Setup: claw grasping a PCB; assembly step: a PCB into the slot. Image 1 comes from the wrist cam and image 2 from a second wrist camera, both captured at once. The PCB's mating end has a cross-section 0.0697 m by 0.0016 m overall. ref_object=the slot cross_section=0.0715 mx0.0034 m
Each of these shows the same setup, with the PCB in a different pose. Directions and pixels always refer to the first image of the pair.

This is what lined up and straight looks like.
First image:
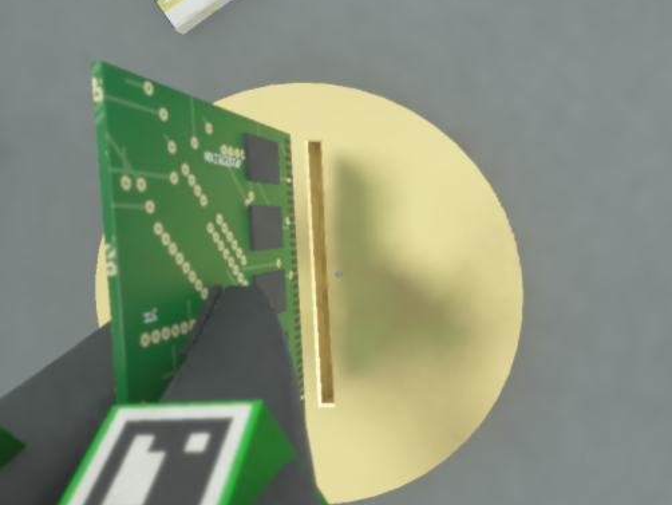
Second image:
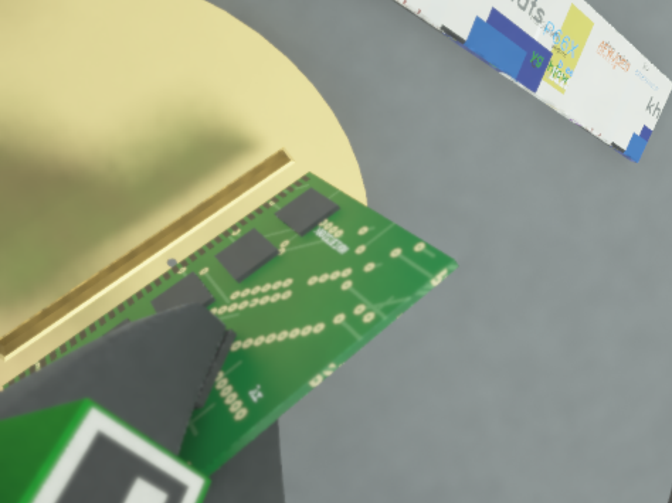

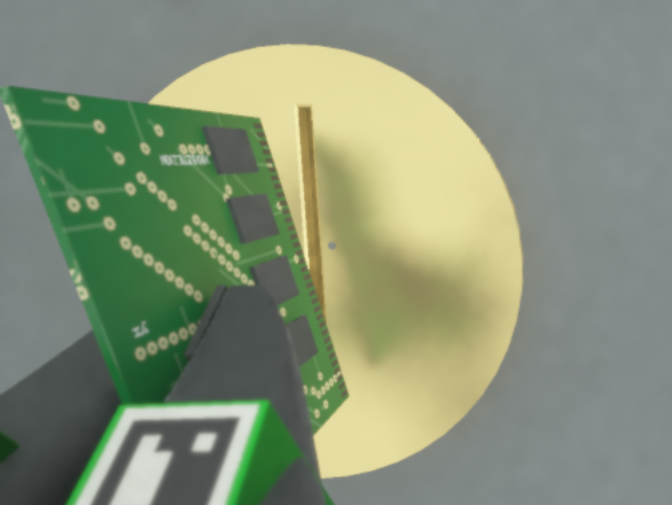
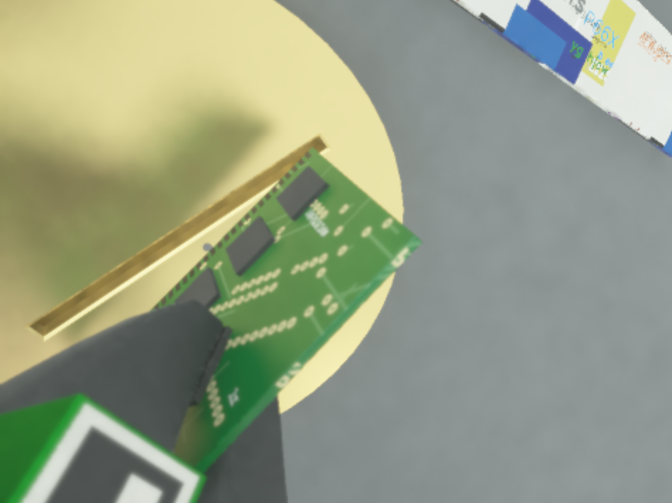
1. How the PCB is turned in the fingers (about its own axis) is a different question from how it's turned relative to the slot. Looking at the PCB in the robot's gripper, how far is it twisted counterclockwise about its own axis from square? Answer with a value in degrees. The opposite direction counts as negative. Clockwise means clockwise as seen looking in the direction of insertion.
13

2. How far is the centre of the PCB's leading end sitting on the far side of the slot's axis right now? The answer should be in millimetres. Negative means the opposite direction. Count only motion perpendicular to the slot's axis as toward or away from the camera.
-1.9
